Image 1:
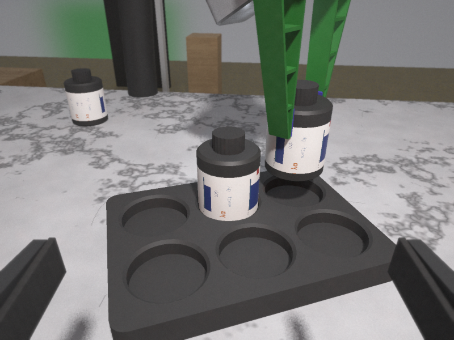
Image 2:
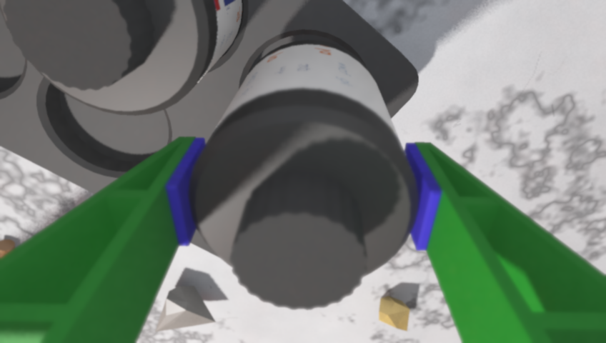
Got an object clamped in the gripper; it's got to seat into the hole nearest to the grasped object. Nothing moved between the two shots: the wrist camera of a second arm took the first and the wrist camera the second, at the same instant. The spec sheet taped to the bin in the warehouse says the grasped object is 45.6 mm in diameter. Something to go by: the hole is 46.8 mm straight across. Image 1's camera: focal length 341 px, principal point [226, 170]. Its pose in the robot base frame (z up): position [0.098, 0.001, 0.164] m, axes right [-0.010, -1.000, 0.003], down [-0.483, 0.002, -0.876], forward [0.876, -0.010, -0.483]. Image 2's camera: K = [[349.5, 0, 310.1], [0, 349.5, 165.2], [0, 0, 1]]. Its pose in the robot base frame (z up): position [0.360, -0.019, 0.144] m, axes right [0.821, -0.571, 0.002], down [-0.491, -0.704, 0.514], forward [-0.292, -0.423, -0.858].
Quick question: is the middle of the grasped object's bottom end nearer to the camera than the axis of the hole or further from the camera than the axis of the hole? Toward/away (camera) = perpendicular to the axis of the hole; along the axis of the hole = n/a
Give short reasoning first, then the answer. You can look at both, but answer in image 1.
Image 1: leading end at [293, 167], hole at [293, 189]
Image 2: leading end at [310, 110], hole at [305, 100]
Let g be the gap along the axis, d the offset away from image 1's camera, and s the offset to the right in image 1
s ≈ -2.3 mm
In image 1 it looks 16.6 mm out along the axis: 0.85 g + 0.52 d = 16.6
In image 2 it looks 1.6 mm across the axis (right is positive): 0.92 d + 0.4 s = 1.6
Solving: g = 17.9 mm, d = 2.7 mm
So: further
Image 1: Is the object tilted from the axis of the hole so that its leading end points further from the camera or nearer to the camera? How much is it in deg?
further, 2°
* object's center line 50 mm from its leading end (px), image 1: [299, 107]
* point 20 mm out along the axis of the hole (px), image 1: [296, 167]
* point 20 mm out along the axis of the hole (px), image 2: [305, 121]
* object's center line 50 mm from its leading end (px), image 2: [303, 202]
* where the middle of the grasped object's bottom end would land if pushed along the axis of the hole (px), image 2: [310, 92]
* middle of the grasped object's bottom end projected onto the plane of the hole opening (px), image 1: [291, 186]
